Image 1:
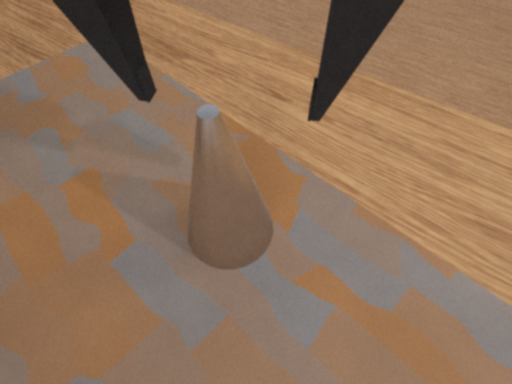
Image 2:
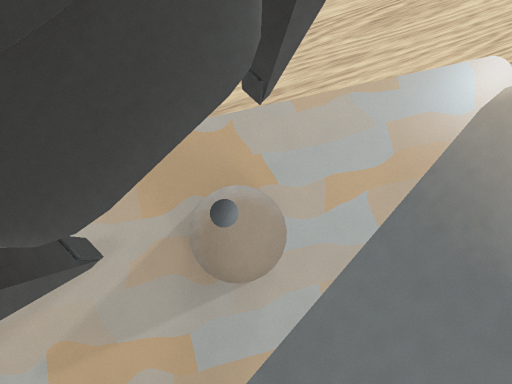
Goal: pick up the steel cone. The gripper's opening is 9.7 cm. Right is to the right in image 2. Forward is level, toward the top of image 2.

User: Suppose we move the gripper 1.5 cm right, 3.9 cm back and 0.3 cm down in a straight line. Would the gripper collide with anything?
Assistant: No.
